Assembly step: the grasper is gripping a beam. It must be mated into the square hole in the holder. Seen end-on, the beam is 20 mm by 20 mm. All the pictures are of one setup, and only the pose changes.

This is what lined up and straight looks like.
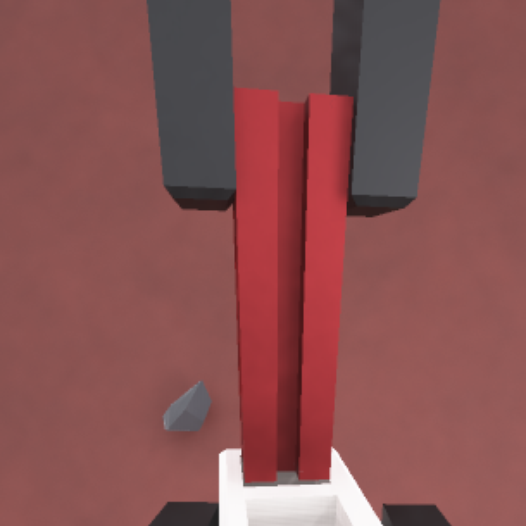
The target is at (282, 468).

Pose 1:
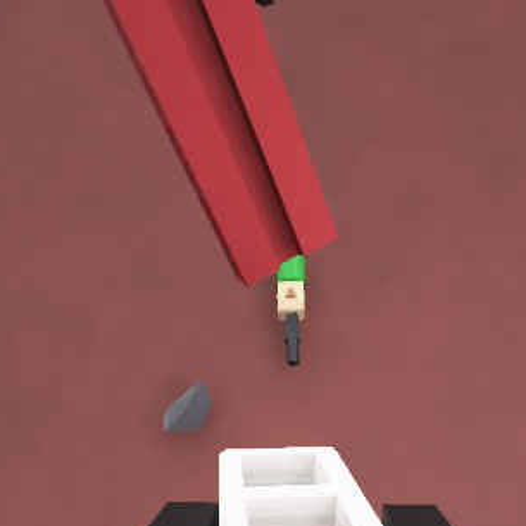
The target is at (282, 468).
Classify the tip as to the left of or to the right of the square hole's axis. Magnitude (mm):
0 mm
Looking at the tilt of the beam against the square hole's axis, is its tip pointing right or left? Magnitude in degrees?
26.2° right
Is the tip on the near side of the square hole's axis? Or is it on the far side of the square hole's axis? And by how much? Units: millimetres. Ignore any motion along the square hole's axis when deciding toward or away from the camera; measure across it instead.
5 mm to the far side

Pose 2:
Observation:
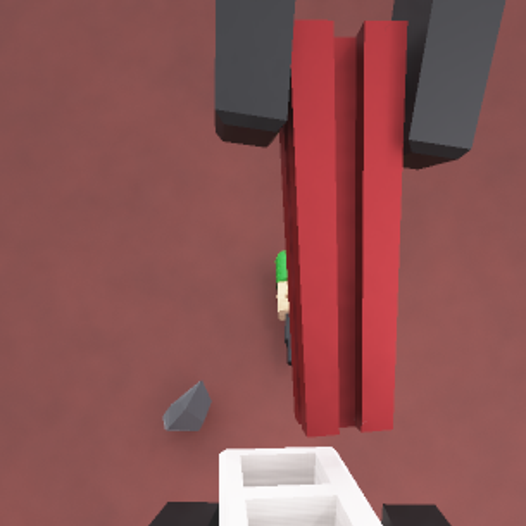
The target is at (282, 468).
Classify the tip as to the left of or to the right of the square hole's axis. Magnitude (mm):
14 mm right
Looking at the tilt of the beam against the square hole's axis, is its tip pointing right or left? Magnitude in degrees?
4.5° right
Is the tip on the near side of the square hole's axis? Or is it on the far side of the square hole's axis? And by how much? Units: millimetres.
3 mm to the far side

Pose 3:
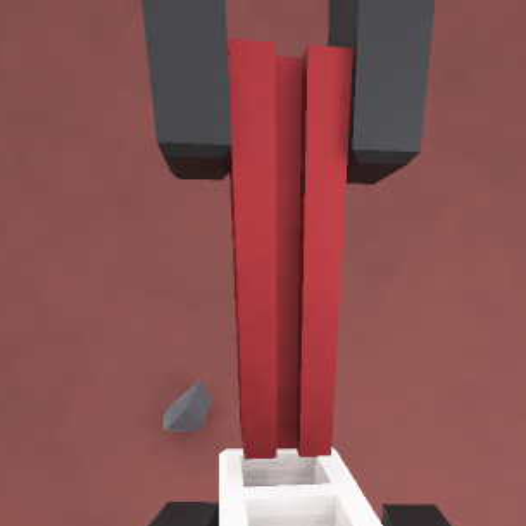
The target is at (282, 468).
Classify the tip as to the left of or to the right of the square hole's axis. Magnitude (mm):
0 mm
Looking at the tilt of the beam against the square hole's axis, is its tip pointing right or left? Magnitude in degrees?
0.4° right
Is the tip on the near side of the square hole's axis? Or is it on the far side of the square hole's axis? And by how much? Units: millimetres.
0 mm

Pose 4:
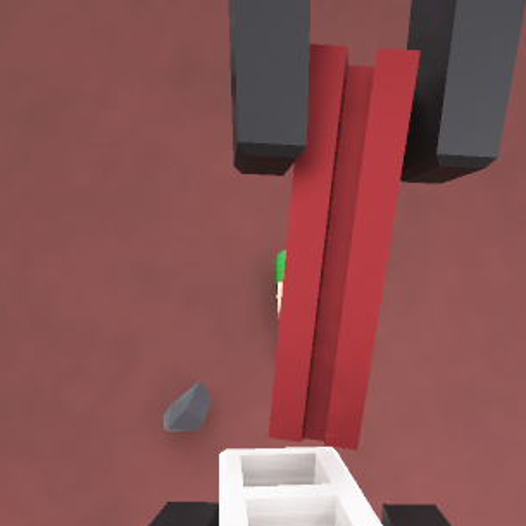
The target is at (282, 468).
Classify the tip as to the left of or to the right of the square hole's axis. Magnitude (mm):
8 mm right
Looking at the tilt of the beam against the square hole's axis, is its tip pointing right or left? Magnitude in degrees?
5.0° left
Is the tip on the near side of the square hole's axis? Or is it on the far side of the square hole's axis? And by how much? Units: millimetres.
1 mm to the near side
